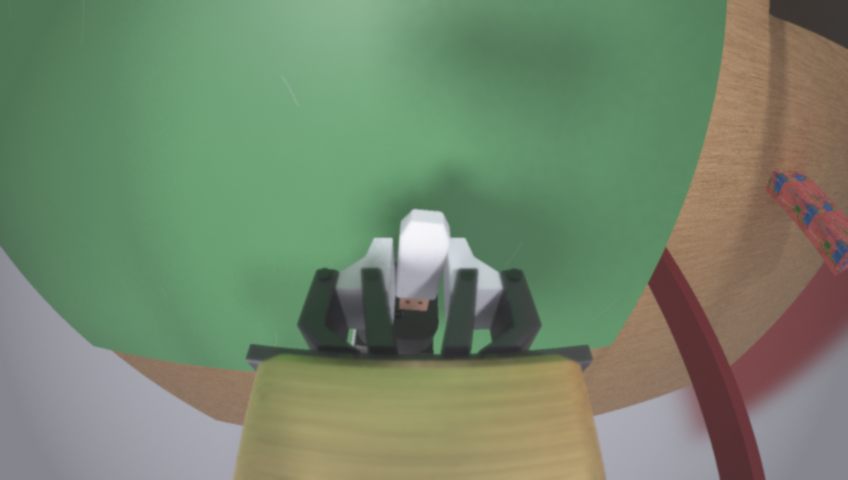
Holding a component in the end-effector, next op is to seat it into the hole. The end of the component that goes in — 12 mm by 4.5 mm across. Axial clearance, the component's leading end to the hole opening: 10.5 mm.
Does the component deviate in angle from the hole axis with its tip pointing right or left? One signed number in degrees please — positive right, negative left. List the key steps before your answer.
Tip at [412, 305]
30 mm back along its center line: [420, 258]
If it were straight, that would be at [427, 259]
The difference has a component of 7.1 px left
At about 2.74 px/mm, that's 7.1 / 2.74 = 2.6 mm
Its tail end leans asin(2.6 / 30) = 5° that way, so its tip points right
So: 5
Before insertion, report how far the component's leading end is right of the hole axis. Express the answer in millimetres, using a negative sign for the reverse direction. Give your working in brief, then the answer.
Tip at [412, 305], hole at [389, 313]
Gap along the axis ≈ 10.5 mm
Pushed straight in, it lands at [408, 318]
Its miss has a component of 19.9 px right
Scale that way ≈ 2.18 px/mm
Offset = 19.9 / 2.18 = 9.1 mm
So: 9.1
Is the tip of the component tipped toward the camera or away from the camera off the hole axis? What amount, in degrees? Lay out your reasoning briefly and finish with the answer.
Tip at [412, 305]
30 mm back along its center line: [420, 258]
If it were straight, that would be at [427, 259]
The difference has a component of 1.4 px toward the camera
At about 1.93 px/mm, that's 1.4 / 1.93 = 0.7 mm
Its tail end leans asin(0.7 / 30) = 1° that way, so its tip points away from the camera
So: 1° away
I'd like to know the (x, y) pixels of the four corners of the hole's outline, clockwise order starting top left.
[376, 307], [402, 310], [402, 319], [375, 316]
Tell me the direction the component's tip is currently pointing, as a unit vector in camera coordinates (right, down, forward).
[-0.12, 0.71, 0.69]
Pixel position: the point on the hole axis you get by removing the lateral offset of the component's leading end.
[392, 300]
